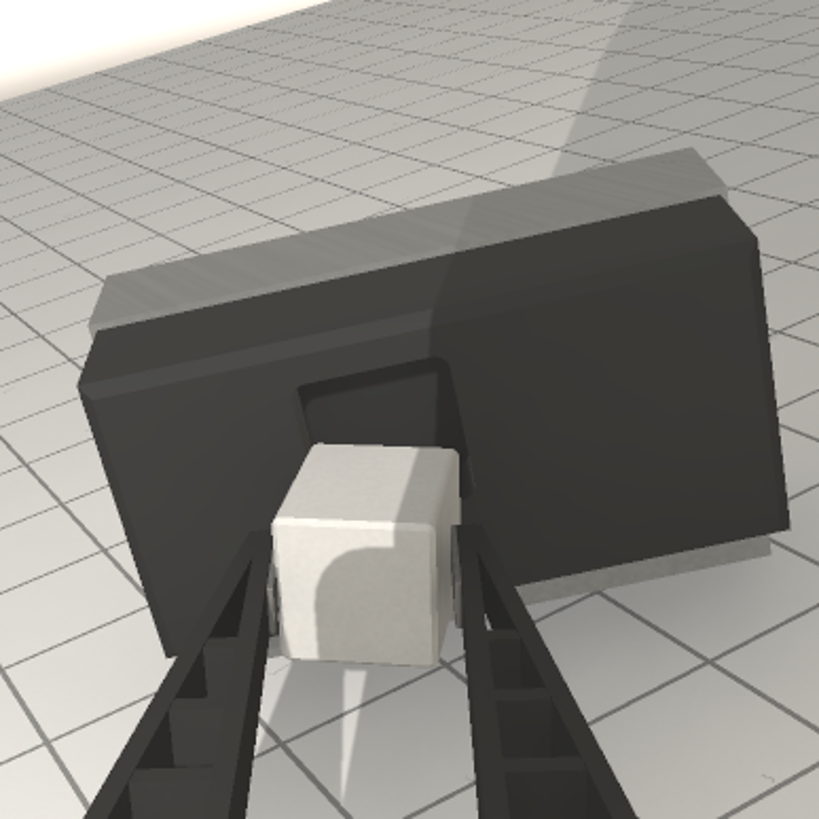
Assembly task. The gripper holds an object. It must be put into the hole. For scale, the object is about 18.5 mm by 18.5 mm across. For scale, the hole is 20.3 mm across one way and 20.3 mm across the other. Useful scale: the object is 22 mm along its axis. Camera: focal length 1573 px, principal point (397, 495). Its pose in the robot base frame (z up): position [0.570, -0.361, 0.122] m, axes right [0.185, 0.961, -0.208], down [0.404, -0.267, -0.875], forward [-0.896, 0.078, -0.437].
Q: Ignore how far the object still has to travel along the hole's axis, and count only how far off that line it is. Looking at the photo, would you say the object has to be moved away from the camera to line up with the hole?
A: No
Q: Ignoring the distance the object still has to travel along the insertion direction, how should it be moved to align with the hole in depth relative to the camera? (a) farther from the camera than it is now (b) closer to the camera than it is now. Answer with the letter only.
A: b
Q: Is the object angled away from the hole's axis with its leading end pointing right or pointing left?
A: right
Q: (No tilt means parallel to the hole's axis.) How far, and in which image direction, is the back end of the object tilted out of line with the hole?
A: 11.7° to the left
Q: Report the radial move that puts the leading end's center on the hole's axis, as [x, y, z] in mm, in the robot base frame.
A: [0.2, 1.3, 6.4]
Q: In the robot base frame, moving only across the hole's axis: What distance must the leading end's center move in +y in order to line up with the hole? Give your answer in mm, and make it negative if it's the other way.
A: +1
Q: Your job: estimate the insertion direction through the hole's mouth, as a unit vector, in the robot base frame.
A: [-0.99, 0.14, 0.00]
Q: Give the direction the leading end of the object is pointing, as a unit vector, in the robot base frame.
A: [-0.94, 0.34, -0.05]
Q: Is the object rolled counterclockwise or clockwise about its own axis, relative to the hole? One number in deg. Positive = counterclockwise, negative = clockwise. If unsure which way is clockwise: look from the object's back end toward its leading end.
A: -10.1
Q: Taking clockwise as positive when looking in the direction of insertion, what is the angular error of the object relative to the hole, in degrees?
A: 10.1°
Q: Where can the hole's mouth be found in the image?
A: (384, 443)
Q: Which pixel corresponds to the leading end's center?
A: (387, 511)
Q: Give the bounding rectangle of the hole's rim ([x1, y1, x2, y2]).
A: [287, 353, 477, 528]
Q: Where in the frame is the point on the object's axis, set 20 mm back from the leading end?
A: (358, 588)
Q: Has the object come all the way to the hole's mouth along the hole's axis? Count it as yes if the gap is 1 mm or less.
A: no
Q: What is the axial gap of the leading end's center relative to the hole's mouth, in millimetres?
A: 6 mm
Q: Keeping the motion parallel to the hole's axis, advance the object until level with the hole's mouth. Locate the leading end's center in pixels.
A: (385, 489)
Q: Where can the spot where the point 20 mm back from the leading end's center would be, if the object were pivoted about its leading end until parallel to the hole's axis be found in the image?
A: (394, 590)
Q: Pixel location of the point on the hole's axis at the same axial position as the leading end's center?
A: (386, 464)
